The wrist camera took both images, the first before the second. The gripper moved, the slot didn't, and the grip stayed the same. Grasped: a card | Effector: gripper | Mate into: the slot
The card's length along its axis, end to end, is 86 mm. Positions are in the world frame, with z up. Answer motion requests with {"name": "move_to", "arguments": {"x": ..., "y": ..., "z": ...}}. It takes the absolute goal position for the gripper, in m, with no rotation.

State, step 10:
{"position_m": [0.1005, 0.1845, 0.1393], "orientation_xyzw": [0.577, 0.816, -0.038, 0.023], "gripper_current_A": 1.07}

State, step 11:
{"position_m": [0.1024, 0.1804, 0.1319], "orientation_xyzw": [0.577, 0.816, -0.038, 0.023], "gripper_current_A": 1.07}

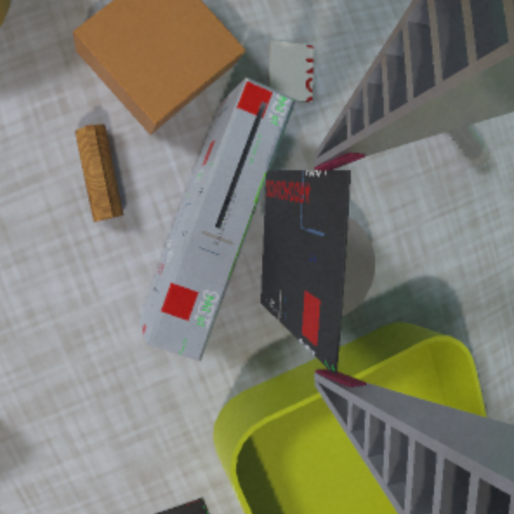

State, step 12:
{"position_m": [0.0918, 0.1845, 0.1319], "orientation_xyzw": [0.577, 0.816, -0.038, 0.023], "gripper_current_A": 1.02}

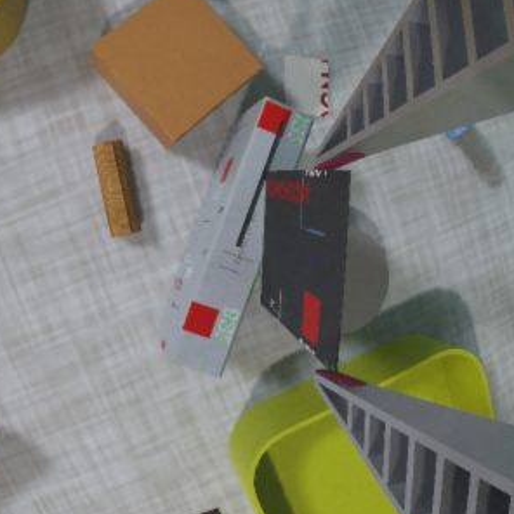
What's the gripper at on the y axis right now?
0.1845
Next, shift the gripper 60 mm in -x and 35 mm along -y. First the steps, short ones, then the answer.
Now at [0.0918, 0.1845, 0.1319]
Move by [-0.0600, -0.0350, 0.0000]
x: 0.0918 - 0.0600 = 0.0318
y: 0.1845 - 0.0350 = 0.1495
z: 0.1319 + 0.0000 = 0.1319
=> {"name": "move_to", "arguments": {"x": 0.0318, "y": 0.1495, "z": 0.1319}}
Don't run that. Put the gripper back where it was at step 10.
{"name": "move_to", "arguments": {"x": 0.1005, "y": 0.1845, "z": 0.1393}}
